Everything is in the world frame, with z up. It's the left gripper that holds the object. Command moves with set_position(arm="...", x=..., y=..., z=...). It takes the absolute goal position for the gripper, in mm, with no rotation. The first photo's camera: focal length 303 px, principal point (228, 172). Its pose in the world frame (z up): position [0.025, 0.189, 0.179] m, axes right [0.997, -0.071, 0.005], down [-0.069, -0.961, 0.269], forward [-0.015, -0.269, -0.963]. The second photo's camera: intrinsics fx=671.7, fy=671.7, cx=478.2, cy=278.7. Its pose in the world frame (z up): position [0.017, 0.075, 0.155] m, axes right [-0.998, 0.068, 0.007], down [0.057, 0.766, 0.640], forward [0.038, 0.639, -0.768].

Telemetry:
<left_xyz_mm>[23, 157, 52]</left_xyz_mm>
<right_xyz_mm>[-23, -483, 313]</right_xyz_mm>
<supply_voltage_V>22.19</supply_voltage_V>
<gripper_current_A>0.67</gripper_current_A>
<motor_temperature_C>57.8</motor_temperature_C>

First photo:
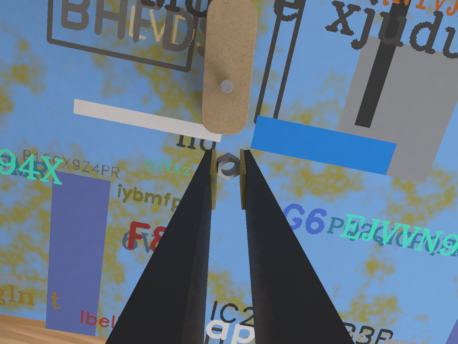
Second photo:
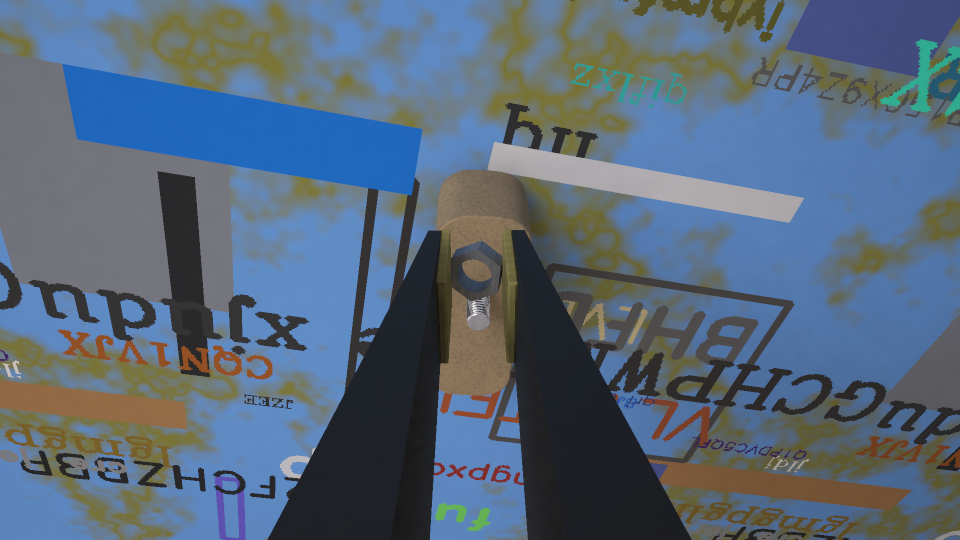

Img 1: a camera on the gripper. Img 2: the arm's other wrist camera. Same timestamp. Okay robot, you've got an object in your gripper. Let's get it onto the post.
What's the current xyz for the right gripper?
[-23, -483, 313]
